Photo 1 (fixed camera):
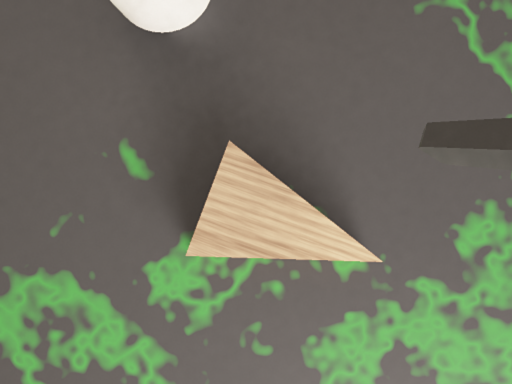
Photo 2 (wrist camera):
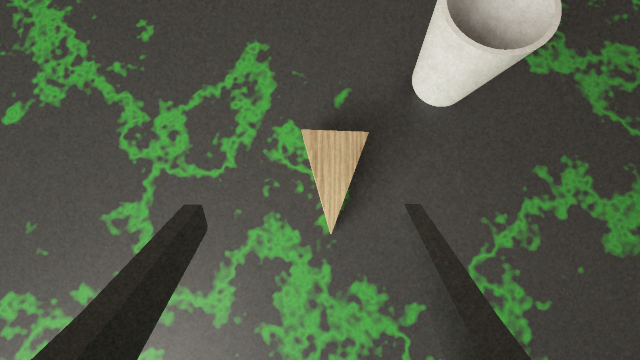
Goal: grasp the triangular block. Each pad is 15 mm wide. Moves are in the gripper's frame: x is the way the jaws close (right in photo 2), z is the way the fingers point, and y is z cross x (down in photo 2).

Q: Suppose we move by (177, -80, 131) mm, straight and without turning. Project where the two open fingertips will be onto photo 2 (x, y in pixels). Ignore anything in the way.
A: (490, 19) and (614, 17)

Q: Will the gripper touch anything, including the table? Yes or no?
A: Yes
